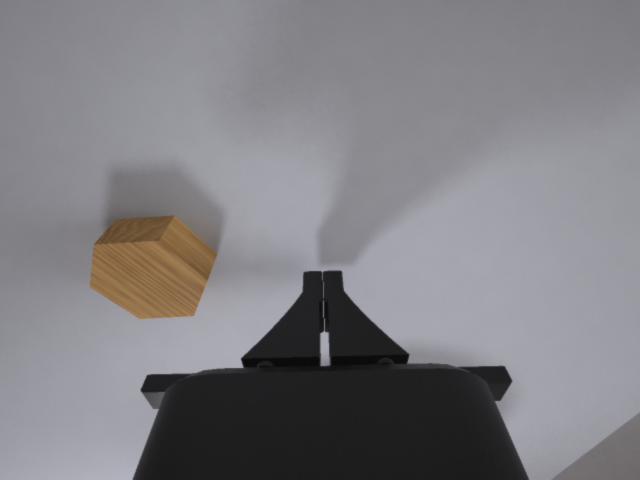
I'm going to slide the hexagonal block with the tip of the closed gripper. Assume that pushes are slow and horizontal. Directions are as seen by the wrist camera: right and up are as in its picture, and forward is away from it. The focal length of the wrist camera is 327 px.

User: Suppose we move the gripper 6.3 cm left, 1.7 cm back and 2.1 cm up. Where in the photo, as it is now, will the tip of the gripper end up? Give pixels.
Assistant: (155, 237)

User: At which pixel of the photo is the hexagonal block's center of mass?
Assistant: (156, 269)

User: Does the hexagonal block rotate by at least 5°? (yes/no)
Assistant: yes
